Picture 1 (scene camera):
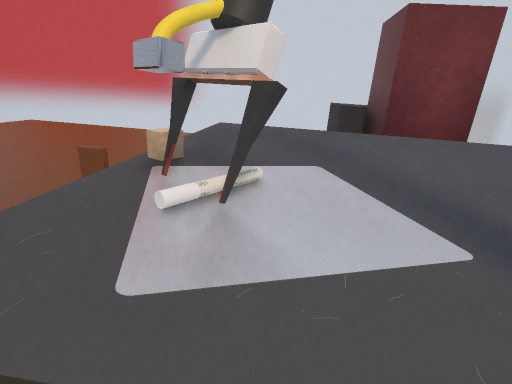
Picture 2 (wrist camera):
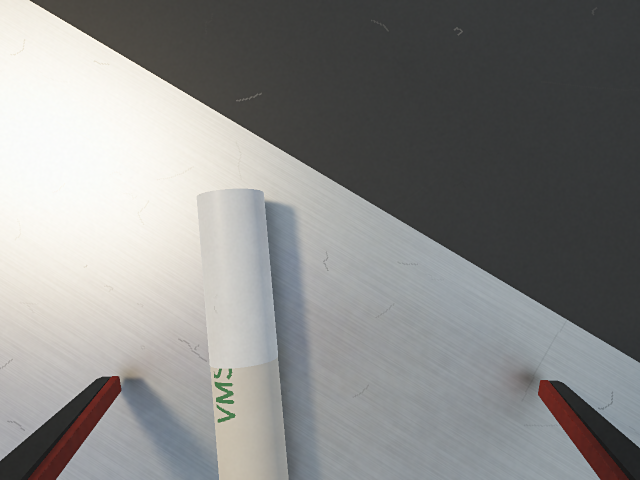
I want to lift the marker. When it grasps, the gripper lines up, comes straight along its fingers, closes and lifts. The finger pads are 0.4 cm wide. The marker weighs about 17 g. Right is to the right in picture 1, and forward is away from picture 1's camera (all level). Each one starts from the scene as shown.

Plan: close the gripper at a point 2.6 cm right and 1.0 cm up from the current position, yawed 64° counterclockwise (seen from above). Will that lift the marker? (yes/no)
no

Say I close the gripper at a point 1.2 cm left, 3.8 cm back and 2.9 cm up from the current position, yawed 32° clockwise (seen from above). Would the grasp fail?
Yes

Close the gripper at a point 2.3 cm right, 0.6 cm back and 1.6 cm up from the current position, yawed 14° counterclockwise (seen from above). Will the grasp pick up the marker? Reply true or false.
false

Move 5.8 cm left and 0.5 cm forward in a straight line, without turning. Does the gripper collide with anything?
Yes.

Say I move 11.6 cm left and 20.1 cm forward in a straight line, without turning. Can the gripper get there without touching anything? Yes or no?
No
